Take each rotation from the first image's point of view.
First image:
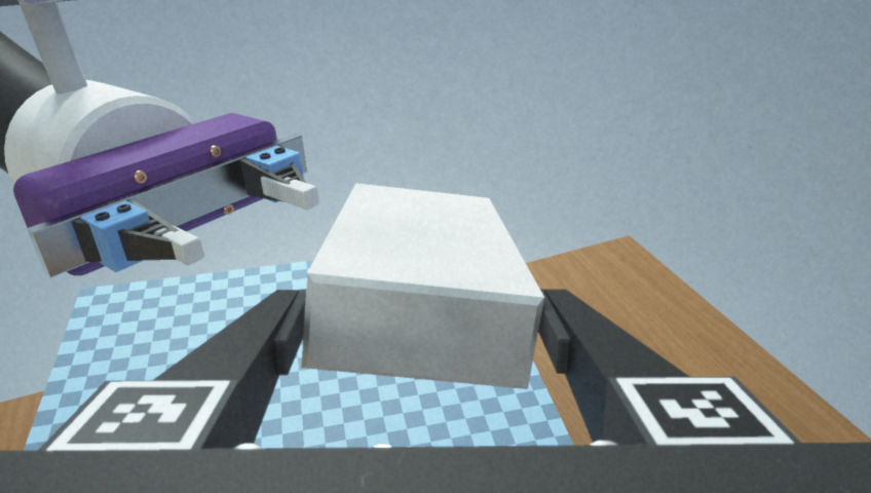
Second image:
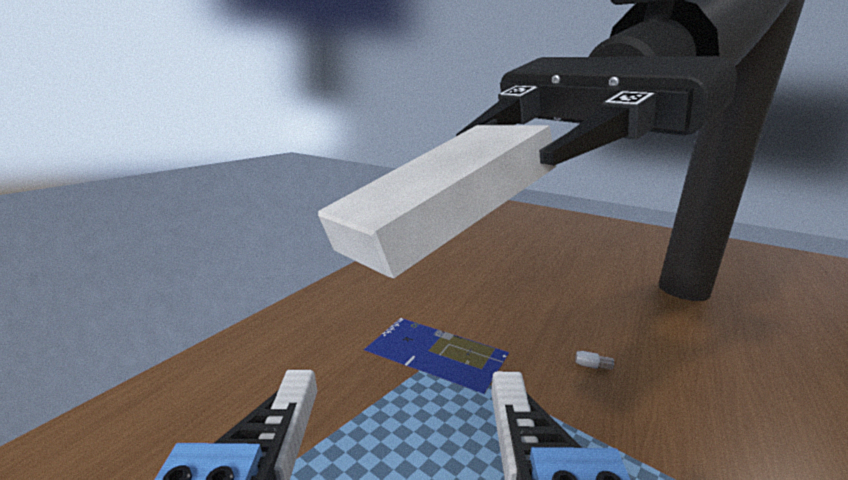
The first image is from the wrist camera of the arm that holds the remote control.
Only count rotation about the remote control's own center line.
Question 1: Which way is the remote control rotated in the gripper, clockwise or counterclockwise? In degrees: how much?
Clockwise, 6 degrees
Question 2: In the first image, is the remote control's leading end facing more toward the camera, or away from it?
Away
